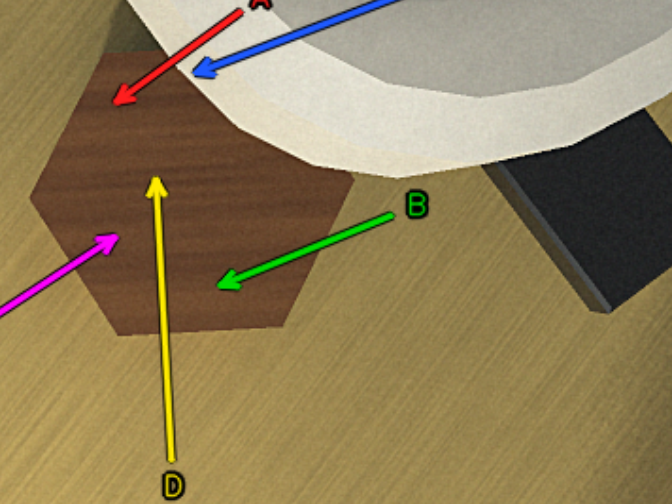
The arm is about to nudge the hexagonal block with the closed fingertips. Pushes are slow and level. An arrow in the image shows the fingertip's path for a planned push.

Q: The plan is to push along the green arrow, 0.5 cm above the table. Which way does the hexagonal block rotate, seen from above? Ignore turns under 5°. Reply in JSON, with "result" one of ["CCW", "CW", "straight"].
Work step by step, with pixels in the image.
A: The push goes from (391, 215) to (221, 285).
In the image, it goes mostly left.
The center of mass is at (187, 193). Projected to the push's height, it's at (183, 197).
The push's line passes below the center of mass.
Pushing left, below the center of mass, turns it clockwise.
Answer: {"result": "CW"}
